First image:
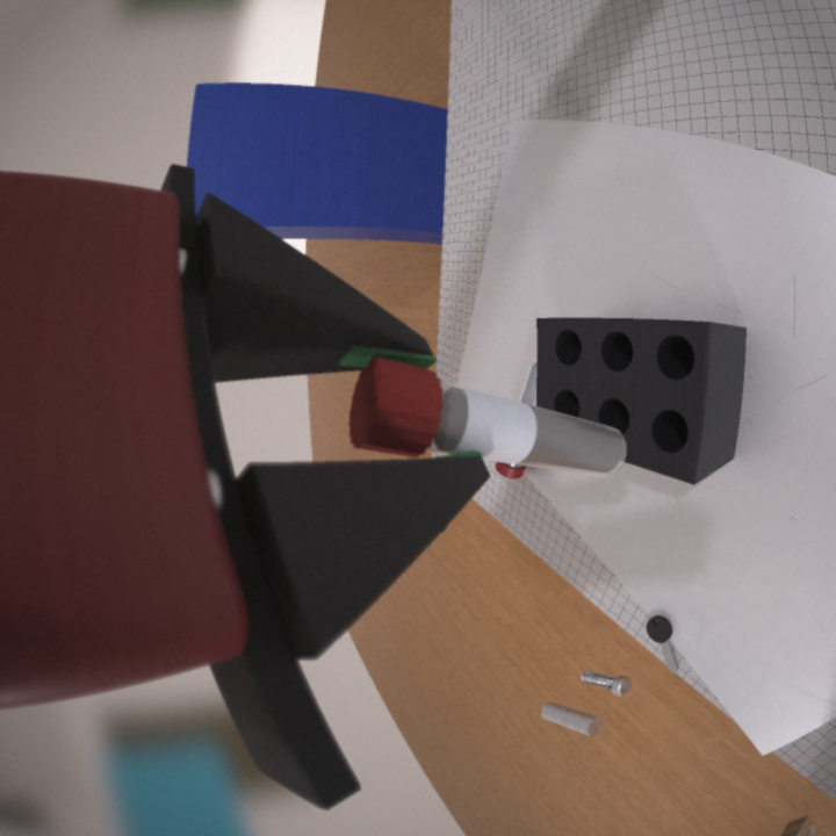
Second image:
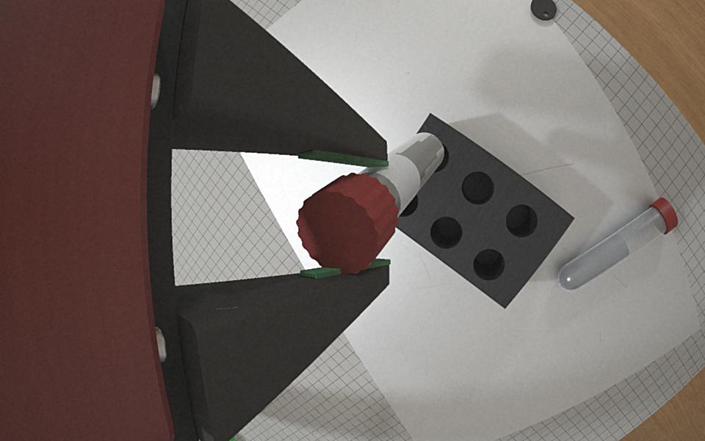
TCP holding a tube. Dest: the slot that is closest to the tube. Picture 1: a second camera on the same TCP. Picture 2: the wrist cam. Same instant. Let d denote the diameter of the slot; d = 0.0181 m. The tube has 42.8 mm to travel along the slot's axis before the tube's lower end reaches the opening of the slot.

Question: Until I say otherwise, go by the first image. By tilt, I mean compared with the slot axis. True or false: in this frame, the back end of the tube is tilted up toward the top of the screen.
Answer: True
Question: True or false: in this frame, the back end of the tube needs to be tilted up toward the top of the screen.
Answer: False
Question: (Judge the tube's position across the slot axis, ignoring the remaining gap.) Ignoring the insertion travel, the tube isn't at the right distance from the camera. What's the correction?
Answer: Bring it closer to the camera.
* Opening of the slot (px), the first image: (669, 431)
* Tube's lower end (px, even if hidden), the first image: (608, 452)
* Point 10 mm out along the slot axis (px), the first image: (658, 435)
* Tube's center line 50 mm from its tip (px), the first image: (493, 428)
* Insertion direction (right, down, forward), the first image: [0.89, -0.13, 0.43]
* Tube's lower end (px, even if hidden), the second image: (425, 151)
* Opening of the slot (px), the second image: (432, 156)
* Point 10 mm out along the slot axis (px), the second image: (430, 155)
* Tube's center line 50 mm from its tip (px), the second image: (387, 186)
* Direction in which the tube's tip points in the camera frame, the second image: [0.41, -0.39, 0.82]
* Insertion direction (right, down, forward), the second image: [0.32, -0.12, 0.94]
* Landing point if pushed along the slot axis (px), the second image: (435, 156)
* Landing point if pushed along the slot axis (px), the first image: (666, 432)
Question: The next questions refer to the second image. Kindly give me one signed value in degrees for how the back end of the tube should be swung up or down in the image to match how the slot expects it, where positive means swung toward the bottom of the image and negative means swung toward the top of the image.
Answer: -16°
